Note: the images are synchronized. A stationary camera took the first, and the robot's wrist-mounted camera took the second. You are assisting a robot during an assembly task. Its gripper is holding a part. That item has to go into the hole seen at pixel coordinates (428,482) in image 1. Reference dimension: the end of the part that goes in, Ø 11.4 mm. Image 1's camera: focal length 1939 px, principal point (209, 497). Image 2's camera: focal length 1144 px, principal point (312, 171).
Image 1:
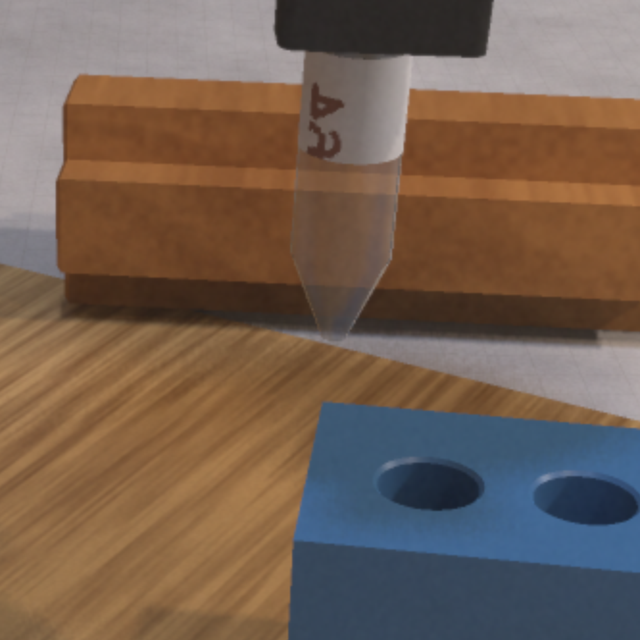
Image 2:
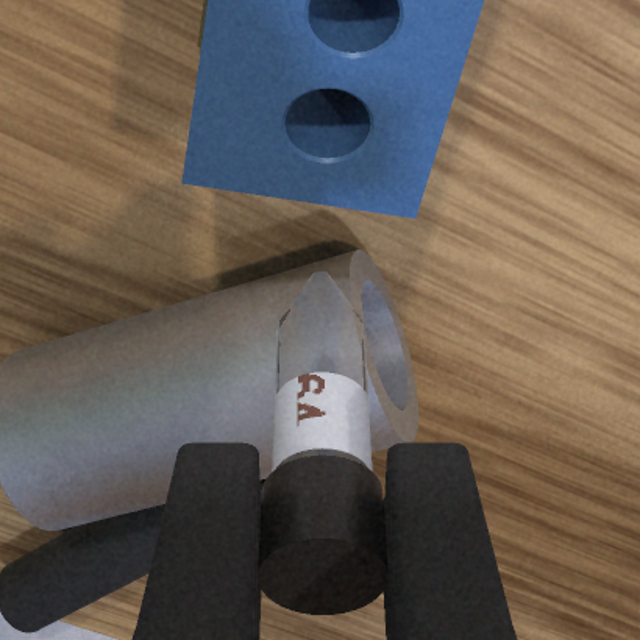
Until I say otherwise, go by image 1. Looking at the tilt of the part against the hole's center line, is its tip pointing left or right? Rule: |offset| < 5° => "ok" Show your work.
Tip at (333, 336)
30 mm back along its center line: (356, 80)
If it were straight, that would be at (348, 78)
The difference has a component of 7.4 px right
At about 9.37 px/mm, that's 7.4 / 9.37 = 0.8 mm
Its rear end leans asin(0.8 / 30) = 2° that way, so its tip points left
=> ok

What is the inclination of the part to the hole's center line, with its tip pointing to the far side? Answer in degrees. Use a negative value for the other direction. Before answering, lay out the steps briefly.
If it were straight, the part would be seen about 66° from end-on
It's seen about 65° from end-on
Its rear end leans 66 - 65 = 1° to the near side, so its tip points to the far side
=> +1

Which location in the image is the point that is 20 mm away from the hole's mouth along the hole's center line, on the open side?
(442, 328)

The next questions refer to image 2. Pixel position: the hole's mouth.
(327, 126)

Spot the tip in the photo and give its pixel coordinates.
(320, 278)

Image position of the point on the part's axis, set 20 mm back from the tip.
(321, 388)

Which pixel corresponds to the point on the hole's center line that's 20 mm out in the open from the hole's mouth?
(327, 217)

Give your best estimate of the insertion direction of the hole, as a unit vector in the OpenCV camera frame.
[0.02, -0.62, 0.79]

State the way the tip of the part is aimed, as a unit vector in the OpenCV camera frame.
[0.00, -0.60, 0.80]

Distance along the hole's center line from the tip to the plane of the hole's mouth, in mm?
18.6 mm

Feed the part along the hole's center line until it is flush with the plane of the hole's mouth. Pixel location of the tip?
(321, 193)

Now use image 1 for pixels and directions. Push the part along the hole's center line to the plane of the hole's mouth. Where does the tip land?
(324, 479)

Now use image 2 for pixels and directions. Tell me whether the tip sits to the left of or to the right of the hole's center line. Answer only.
left

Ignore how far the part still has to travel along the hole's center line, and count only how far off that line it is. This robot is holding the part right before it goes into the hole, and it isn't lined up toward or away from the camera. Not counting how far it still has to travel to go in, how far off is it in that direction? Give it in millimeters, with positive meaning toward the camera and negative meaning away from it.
-12.3 mm

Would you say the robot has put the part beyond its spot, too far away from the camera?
Yes

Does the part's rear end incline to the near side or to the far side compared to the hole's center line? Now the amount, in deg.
1° to the near side

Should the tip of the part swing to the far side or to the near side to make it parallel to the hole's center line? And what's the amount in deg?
1° to the near side
